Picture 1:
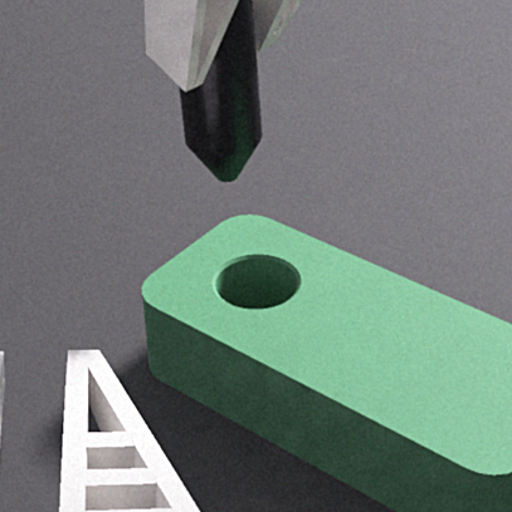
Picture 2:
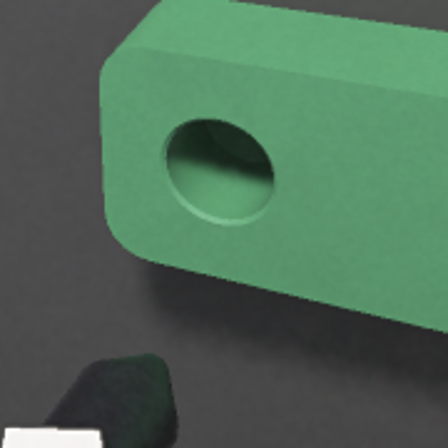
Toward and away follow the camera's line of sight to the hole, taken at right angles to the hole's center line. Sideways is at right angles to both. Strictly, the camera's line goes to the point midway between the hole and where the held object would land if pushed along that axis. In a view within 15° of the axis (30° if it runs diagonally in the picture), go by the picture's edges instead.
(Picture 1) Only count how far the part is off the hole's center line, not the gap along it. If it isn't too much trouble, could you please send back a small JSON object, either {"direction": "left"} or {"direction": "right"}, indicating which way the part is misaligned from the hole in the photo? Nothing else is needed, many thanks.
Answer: {"direction": "left"}
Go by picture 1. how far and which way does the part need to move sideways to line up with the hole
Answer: 4 mm right
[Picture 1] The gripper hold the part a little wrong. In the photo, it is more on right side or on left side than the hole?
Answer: Left side
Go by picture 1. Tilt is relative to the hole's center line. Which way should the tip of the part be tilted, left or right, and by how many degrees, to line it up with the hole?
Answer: Left, 2.3 degrees
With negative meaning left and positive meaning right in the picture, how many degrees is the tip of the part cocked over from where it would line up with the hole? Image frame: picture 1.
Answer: 2.3°
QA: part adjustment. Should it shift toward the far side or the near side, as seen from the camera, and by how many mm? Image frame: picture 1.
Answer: Far side, 7 mm
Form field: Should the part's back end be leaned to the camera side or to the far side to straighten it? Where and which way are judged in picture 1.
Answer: The back end should be leaned 2.4° to the camera side.
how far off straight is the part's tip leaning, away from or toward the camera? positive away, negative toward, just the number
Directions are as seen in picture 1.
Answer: -2.4°
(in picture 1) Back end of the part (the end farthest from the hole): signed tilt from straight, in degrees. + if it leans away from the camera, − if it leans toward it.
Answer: 2.4°
